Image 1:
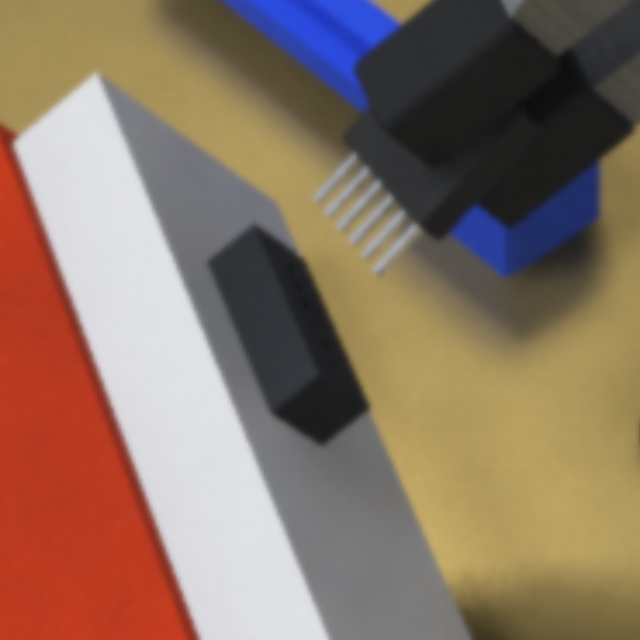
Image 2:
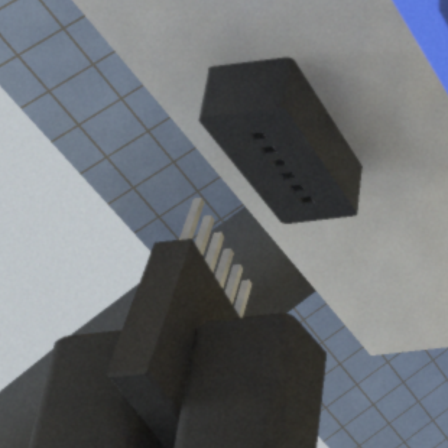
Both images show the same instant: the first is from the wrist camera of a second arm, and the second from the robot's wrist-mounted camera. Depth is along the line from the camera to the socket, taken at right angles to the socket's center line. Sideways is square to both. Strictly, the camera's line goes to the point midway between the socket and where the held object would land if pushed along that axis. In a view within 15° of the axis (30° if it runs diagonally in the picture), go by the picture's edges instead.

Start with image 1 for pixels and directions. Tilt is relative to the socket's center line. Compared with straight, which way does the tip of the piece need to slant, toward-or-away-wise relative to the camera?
Away from the camera
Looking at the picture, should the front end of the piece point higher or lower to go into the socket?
higher
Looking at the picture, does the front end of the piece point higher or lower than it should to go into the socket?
lower
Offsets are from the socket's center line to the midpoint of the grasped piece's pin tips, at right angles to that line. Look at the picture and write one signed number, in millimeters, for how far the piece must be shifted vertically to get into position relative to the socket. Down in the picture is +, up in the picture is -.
+3.8 mm
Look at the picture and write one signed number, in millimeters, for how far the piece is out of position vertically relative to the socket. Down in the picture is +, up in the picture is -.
-3.8 mm
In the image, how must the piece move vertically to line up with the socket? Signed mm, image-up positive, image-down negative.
-3.8 mm
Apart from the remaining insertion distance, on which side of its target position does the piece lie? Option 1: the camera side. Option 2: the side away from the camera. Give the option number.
1
